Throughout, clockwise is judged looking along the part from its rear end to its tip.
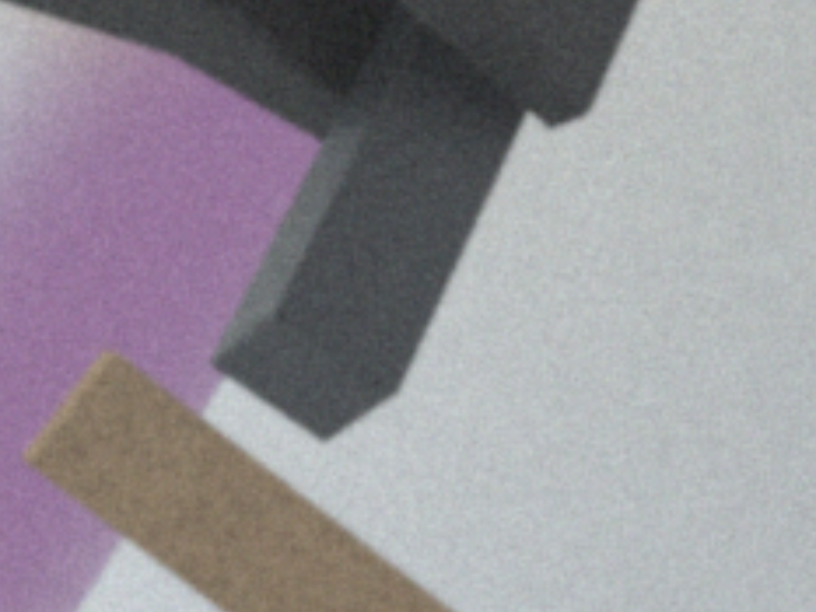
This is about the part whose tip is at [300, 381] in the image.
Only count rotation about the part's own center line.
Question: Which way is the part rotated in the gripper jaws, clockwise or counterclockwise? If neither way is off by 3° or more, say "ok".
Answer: Clockwise
